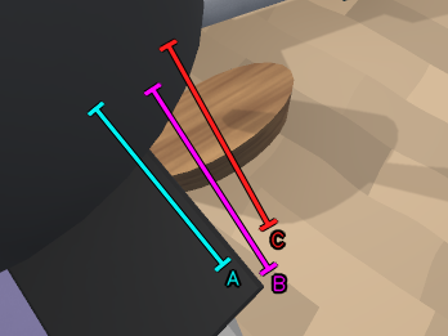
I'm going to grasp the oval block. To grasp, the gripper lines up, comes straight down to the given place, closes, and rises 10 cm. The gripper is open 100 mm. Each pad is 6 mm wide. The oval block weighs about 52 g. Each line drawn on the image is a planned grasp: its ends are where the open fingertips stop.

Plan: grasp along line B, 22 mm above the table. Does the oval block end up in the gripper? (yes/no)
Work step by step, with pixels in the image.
Open fingertips: (152, 89) and (268, 269)
Way in: clear.
The fingers overlap it by 16 mm from their tips.
Width at the pads: 32 mm
Once gripped, the pads press on it about 10° from head-on.
Weight: about 52 g
Center of mass: (217, 130), 15 mm horizontally from the middle of where it's gripped
The pads can hold that.
Answer: yes
